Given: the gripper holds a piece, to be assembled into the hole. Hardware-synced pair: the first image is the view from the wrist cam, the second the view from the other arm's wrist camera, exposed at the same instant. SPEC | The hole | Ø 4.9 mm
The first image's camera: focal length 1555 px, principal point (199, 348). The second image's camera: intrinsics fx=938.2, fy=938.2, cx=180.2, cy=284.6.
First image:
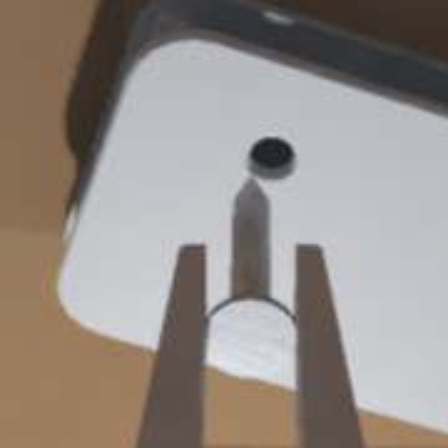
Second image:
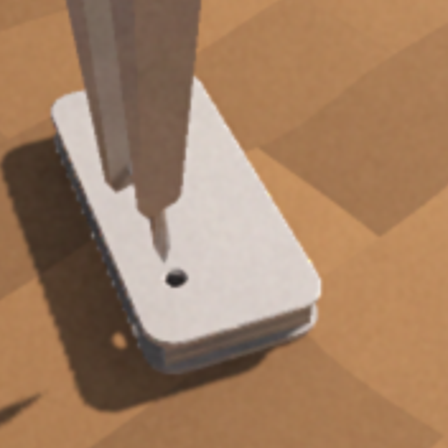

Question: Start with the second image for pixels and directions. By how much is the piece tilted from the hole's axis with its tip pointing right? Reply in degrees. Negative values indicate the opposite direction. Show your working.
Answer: Tip at (164, 262)
10 mm back along its center line: (160, 230)
If it were straight, that would be at (163, 228)
The difference has a component of 3.6 px left
At about 4.96 px/mm, that's 3.6 / 4.96 = 0.7 mm
Its back end leans asin(0.7 / 10) = 4° that way, so its tip points right
Answer: 4

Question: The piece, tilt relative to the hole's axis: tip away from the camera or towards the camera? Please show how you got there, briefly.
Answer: If it were straight, the piece would be seen about 42° from end-on
It's seen about 40° from end-on
Its back end leans 42 - 40 = 2° towards the camera, so its tip points away from the camera
Answer: Away

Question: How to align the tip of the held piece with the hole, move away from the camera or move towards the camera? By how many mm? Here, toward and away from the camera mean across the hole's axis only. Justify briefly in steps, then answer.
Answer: The second image: tip at (164, 262), hole at (174, 278)
The first image: tip at (251, 177), hole at (271, 158)
Let g be the gap along the axis, d the offset away from the second image's camera, and s the offset to the right in the second image
s ≈ -2.0 mm
In the second image it looks 3.4 mm out along the axis: 0.66 g + 0.75 d + 0.01 s = 3.4
In the first image it looks -2.0 mm across the axis (right is positive): 0.79 d - 0.61 s = -2.0
Solving: g = 9.8 mm, d = -4.1 mm
Answer: Away, 4.1 mm

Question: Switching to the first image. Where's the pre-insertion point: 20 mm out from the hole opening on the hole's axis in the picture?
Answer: (270, 272)

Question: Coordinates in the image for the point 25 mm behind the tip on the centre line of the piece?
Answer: (250, 319)

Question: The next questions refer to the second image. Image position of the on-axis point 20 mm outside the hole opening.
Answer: (173, 213)

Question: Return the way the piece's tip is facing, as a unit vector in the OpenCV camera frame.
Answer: [0.09, 0.62, 0.78]

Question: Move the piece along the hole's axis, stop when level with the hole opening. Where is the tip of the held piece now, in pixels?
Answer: (166, 292)

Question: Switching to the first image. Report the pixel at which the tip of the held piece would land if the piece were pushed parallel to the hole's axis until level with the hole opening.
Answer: (253, 124)

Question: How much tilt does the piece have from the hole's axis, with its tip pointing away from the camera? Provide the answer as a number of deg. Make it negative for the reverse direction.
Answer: 5

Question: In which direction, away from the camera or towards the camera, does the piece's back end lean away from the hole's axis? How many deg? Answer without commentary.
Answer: Towards, 5°
